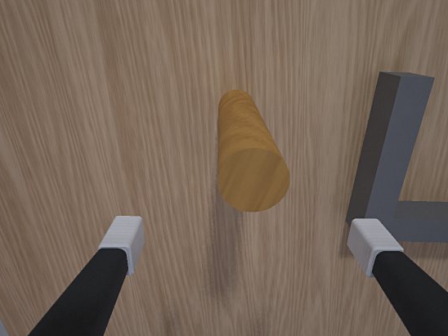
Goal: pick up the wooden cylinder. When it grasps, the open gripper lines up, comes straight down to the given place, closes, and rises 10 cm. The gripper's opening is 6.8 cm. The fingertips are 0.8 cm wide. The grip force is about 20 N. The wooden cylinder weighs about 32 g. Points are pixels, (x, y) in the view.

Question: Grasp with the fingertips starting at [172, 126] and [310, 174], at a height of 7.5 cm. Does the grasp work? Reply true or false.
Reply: true
